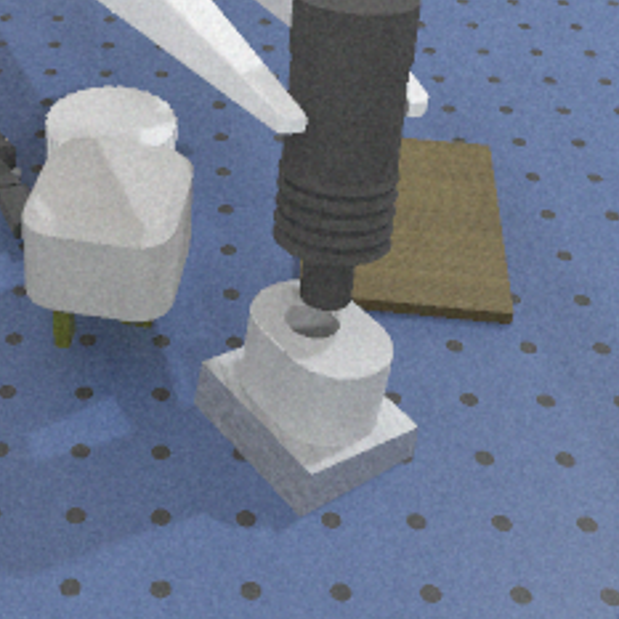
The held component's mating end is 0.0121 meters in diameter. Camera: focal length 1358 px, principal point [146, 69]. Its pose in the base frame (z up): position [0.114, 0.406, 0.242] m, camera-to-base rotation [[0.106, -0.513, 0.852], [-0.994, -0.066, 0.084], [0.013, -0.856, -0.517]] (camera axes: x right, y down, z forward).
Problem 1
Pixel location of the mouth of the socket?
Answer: [312, 320]

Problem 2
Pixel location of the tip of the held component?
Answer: [325, 298]

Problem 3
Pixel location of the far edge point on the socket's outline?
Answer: [315, 304]

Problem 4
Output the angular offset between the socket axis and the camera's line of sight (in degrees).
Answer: 53°

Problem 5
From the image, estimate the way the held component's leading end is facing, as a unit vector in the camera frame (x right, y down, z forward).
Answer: [-0.05, 0.93, 0.35]

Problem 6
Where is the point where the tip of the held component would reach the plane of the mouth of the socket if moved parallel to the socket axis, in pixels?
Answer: [322, 309]

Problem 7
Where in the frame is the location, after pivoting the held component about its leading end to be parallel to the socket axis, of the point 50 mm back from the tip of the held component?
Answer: [361, 112]

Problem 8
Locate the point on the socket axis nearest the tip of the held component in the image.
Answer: [314, 308]

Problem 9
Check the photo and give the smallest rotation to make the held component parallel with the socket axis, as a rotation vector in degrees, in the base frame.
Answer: [4, -7, -1]

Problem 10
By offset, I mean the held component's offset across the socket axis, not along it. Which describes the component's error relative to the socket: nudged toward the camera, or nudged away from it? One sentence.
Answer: It's nudged away from the camera.

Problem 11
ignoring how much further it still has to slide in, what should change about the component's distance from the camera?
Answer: make it closer

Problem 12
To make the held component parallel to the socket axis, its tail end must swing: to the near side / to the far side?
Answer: near side

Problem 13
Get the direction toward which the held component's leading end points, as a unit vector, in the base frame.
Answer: [-0.18, 0.01, -0.98]

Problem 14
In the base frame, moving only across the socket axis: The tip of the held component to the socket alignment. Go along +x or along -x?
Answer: -x

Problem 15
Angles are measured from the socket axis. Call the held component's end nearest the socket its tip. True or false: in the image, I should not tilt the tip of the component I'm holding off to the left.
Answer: False

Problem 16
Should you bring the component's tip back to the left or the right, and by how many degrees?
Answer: The left, 4°

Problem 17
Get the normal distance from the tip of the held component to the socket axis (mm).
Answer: 5.2 mm
